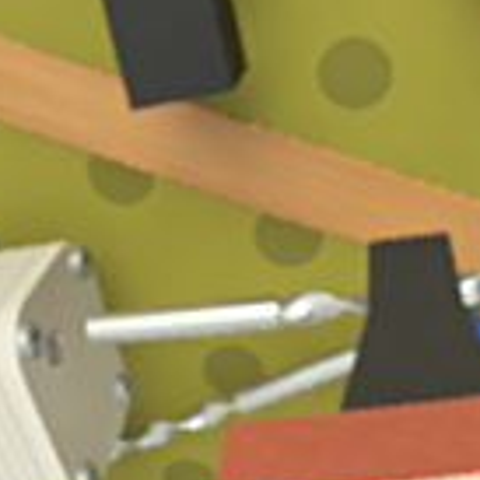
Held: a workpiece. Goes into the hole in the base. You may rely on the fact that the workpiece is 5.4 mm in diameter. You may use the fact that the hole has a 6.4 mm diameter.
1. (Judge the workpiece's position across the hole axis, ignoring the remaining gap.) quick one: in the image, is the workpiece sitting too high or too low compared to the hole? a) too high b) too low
a
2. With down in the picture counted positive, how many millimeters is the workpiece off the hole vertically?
-2.9 mm
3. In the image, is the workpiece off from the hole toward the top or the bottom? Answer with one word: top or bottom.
top
